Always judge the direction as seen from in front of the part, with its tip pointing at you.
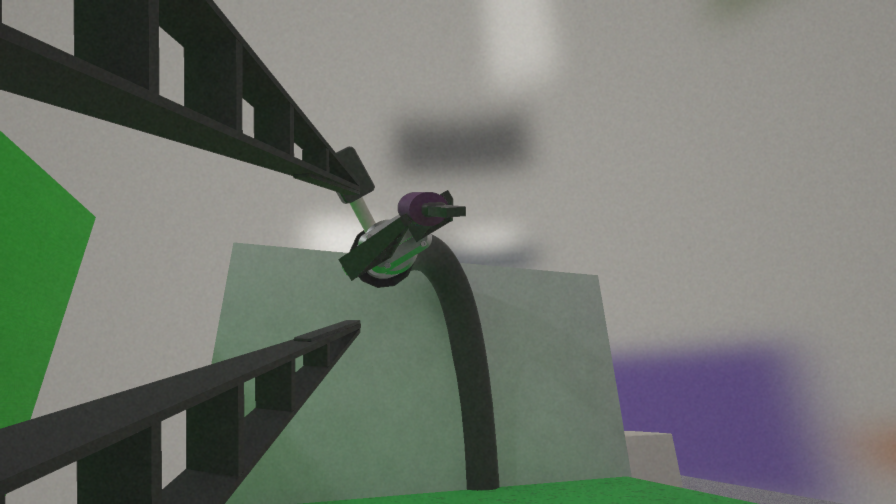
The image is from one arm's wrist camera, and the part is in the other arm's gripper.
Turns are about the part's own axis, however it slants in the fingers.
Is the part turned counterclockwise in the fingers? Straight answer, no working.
no
